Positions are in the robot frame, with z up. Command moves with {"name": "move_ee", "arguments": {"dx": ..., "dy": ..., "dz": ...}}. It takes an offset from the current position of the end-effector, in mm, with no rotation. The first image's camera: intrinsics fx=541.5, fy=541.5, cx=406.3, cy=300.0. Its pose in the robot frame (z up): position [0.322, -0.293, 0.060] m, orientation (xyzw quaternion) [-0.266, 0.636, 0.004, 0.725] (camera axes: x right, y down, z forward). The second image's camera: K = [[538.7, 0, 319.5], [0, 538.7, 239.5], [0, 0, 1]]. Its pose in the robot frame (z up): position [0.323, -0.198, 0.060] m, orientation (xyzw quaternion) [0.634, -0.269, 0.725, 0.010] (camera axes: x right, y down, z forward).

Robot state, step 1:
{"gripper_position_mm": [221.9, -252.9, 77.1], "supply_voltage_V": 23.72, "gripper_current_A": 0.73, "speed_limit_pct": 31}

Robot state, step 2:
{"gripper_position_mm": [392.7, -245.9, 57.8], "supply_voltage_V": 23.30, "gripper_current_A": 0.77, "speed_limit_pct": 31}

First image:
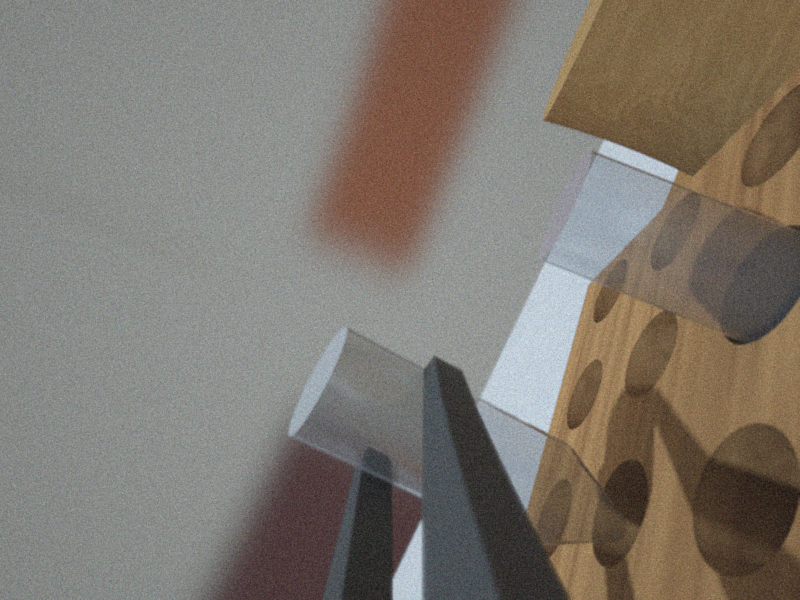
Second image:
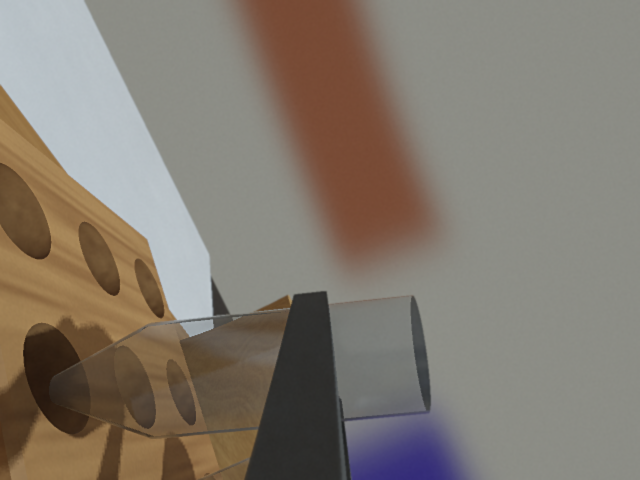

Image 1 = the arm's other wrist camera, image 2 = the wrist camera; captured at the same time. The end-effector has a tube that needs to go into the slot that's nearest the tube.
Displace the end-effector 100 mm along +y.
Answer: {"name": "move_ee", "arguments": {"dx": 0.0, "dy": 100.0, "dz": 0.0}}
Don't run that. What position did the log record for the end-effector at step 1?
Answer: [221.9, -252.9, 77.1]
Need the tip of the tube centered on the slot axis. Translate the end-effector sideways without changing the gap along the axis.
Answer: {"name": "move_ee", "arguments": {"dx": 4.1, "dy": -0.3, "dz": 0.0}}
